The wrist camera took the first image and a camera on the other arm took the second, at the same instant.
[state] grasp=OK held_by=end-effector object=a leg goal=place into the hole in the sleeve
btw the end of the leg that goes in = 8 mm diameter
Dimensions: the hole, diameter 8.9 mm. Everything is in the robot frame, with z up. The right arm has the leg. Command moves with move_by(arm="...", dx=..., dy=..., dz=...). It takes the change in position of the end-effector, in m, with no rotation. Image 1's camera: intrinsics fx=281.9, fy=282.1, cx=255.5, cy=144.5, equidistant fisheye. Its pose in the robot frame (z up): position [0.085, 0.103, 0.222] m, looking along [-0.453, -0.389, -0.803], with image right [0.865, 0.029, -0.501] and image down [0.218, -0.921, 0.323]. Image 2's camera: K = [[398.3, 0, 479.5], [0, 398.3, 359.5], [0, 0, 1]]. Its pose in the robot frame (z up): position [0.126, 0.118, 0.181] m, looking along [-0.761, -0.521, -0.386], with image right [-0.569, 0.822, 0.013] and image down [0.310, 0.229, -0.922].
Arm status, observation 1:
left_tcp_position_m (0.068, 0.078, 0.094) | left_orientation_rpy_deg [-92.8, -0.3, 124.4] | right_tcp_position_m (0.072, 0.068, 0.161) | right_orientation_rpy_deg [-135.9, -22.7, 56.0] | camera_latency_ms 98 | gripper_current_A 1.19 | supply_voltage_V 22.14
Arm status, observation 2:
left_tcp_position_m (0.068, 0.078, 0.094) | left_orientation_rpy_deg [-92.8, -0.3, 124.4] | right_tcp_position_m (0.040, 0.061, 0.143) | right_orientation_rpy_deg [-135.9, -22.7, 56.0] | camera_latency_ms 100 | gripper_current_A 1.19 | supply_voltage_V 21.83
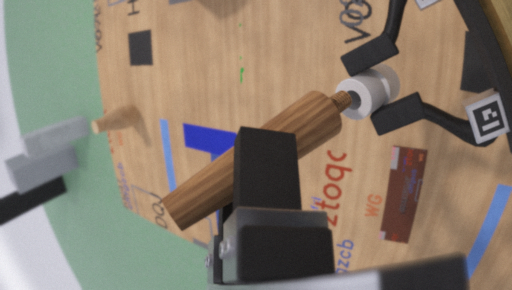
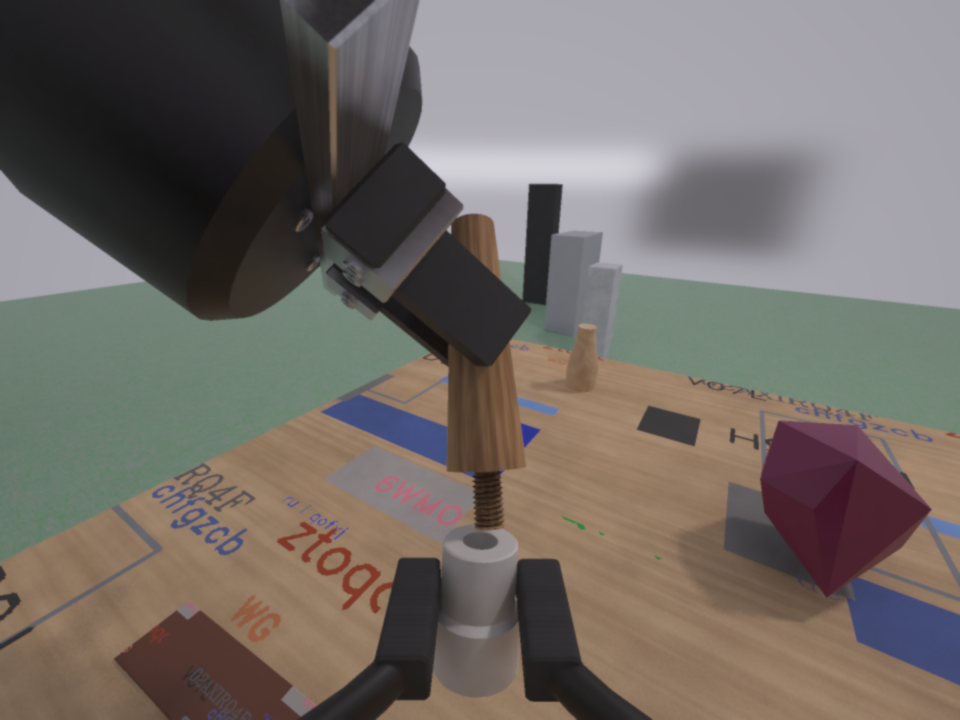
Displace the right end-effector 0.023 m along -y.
move_by(arm="right", dx=0.000, dy=-0.023, dz=0.000)
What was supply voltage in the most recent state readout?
21.83 V
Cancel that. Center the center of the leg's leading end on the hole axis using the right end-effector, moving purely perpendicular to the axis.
move_by(arm="right", dx=0.002, dy=-0.001, dz=0.000)
